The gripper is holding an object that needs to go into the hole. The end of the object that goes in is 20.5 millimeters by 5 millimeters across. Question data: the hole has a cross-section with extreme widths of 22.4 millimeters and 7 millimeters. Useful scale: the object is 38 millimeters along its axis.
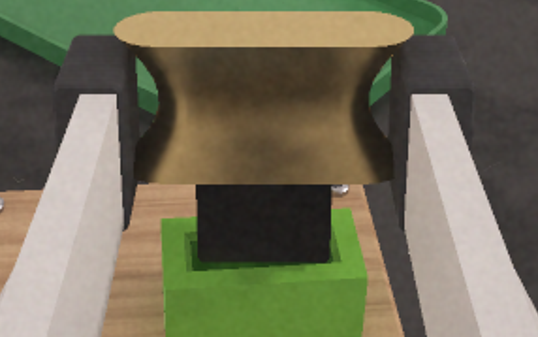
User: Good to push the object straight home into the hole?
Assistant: Not yet. Tilt the object's back end 10.9° towards the camera, pivoting on its tip. Turn it 6.4° counterclockwise, as seen from its back end. Shift the object 2.8 mm away from the camera. Then guide it straight in.

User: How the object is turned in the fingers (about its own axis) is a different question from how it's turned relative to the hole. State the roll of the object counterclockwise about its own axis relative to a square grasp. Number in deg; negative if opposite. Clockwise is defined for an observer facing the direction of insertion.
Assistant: 0.0
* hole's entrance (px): (261, 247)
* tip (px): (263, 254)
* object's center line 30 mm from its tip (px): (263, 79)
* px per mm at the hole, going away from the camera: 4.4
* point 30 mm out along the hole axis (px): (266, 94)
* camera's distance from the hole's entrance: 18.5 cm
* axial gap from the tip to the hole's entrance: 1.2 mm
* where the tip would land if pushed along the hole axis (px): (263, 259)
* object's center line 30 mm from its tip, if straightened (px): (268, 99)
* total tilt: 11.0°
